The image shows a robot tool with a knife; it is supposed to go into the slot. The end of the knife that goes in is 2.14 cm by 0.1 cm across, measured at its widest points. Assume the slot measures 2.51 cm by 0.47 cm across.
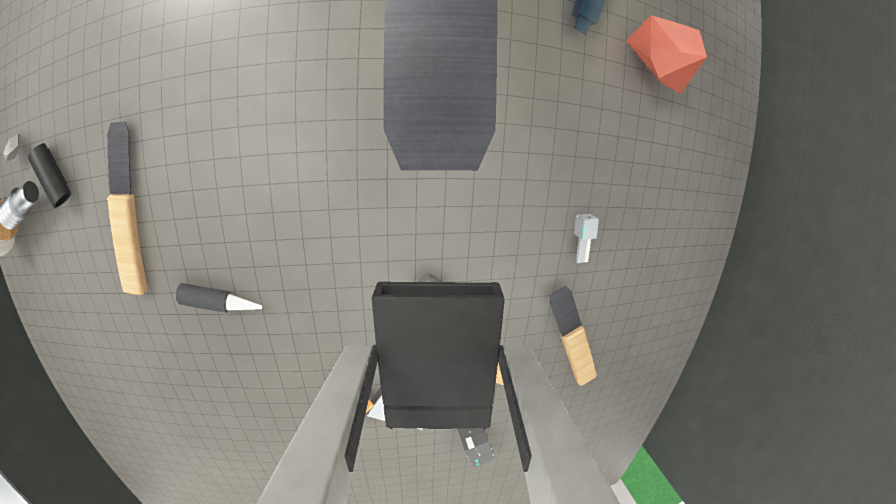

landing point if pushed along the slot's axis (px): (438, 292)
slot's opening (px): (438, 289)
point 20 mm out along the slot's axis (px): (438, 200)
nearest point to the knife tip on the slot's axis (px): (439, 169)
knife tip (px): (439, 170)
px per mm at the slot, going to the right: 4.5
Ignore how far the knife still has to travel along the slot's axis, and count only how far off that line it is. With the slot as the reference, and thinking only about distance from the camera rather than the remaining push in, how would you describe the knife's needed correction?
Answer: Further from the camera
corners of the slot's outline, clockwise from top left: (383, 284), (492, 284), (495, 294), (380, 293)
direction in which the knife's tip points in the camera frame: [-0.01, 0.94, 0.35]
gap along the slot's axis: 26.4 mm
